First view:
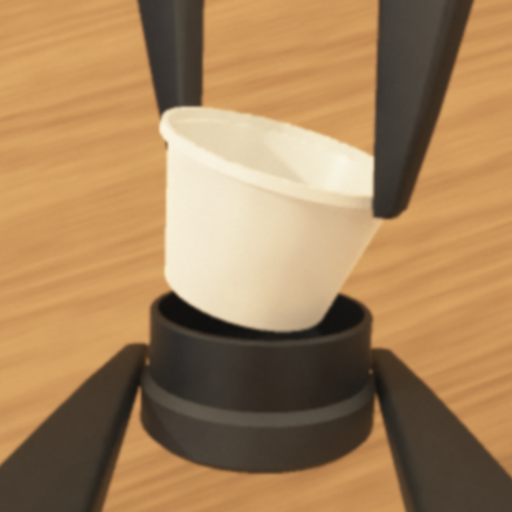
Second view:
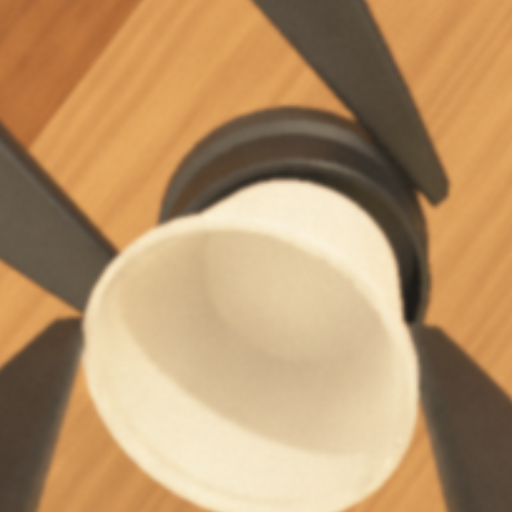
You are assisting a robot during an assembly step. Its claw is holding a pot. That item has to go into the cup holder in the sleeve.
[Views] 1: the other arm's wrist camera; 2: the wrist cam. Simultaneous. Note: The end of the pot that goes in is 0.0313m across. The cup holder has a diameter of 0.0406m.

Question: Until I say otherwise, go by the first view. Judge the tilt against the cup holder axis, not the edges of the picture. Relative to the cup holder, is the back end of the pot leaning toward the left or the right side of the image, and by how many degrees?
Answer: Toward the right side, 13.3 degrees
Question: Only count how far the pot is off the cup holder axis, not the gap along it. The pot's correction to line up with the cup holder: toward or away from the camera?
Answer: Away
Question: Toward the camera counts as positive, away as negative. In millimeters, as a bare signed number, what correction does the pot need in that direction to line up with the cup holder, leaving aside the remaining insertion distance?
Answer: -3.3
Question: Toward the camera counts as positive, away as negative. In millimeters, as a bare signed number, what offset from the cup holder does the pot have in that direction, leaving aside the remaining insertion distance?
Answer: 3.3
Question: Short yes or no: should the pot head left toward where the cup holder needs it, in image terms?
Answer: No
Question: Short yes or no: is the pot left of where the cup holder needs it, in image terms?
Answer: Yes
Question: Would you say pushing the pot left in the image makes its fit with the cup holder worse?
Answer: Yes
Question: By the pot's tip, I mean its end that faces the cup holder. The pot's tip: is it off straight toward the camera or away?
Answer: Away, by 8.4°.
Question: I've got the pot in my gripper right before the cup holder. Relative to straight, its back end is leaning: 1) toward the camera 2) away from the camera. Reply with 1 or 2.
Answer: 1
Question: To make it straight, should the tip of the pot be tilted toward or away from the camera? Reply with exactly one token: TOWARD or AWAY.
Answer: TOWARD
